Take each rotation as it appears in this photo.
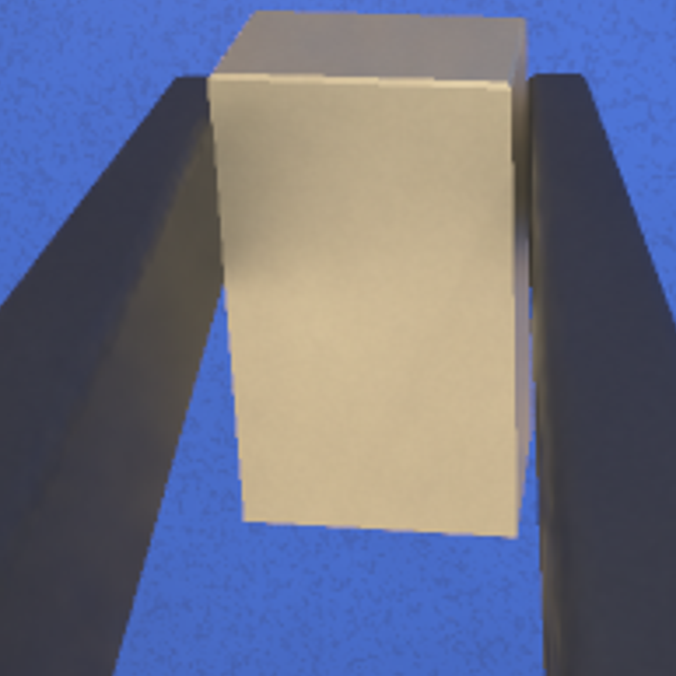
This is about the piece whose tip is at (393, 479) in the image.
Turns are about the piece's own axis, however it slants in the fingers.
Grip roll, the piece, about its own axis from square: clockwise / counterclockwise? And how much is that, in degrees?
6 degrees clockwise
